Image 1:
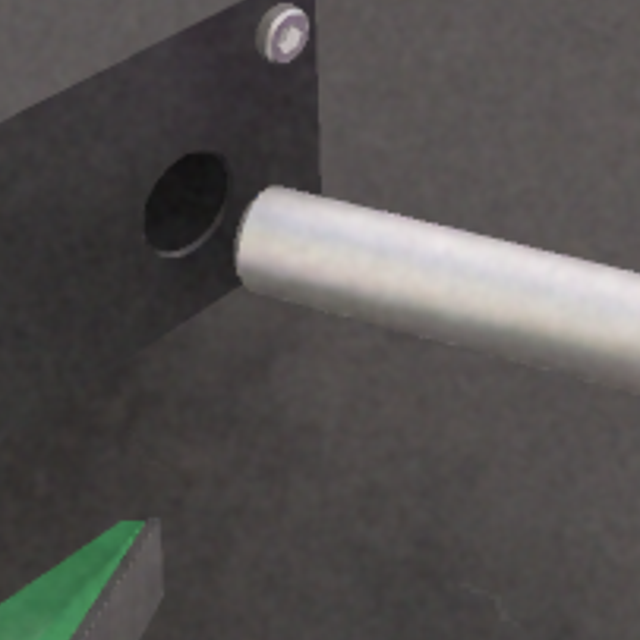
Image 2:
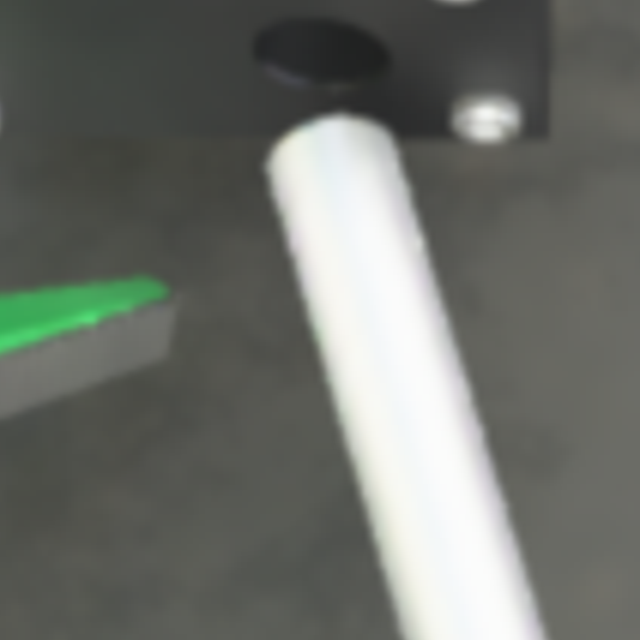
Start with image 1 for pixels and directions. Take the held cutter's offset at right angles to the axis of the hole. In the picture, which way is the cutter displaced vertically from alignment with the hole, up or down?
Up
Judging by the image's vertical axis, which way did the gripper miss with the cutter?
Up
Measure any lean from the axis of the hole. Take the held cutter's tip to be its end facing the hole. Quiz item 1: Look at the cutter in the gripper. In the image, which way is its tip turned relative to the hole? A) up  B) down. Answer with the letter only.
B
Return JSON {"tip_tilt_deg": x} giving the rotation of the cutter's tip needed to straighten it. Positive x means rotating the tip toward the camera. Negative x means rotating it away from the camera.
{"tip_tilt_deg": -9}
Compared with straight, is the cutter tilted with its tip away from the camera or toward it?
It's tilted with its tip toward the camera.
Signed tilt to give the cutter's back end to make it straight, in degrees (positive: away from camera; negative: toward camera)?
-9°
